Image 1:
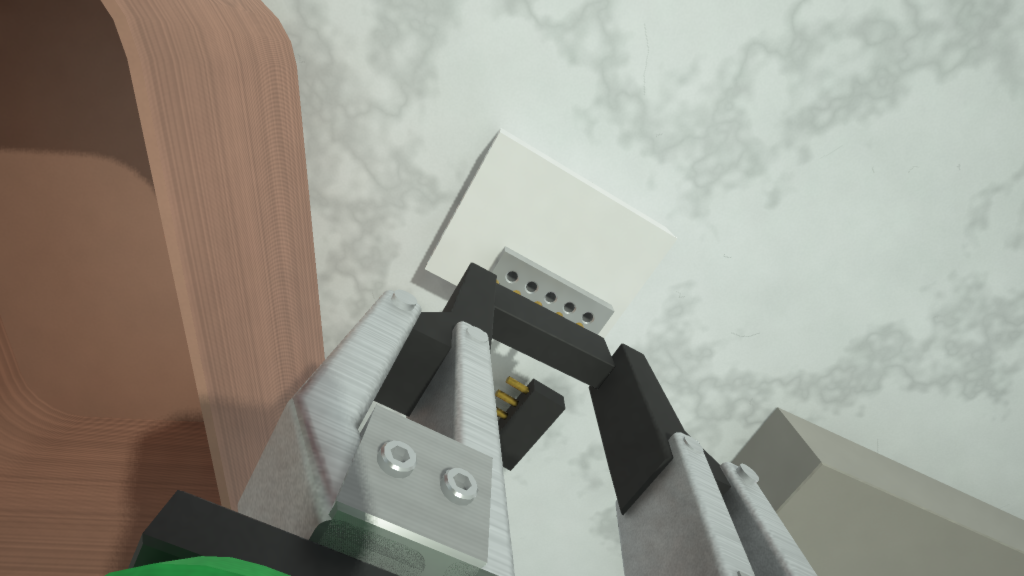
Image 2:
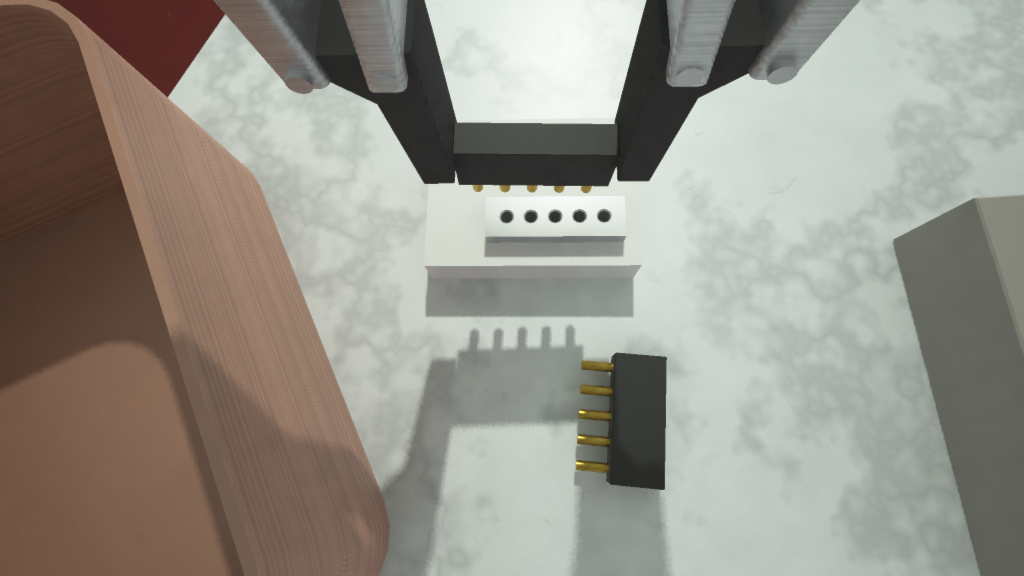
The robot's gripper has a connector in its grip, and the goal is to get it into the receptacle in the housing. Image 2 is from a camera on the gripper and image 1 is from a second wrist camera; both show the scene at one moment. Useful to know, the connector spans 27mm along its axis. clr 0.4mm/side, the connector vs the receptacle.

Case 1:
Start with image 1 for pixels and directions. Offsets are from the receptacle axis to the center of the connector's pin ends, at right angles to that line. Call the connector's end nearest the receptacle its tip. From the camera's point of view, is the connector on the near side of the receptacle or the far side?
The near side.
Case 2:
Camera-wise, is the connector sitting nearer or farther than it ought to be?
nearer
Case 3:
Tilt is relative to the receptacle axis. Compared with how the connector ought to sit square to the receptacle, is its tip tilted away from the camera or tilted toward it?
Toward it
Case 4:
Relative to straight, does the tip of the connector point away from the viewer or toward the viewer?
toward
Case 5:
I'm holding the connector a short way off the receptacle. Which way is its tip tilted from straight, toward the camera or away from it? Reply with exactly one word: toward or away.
toward
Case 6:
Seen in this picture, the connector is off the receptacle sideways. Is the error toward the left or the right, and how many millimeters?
Toward the left, 4.9 mm
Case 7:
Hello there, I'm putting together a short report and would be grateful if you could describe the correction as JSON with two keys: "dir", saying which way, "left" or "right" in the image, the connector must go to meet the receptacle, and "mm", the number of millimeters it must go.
{"dir": "right", "mm": 4.9}
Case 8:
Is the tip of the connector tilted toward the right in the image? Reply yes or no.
no
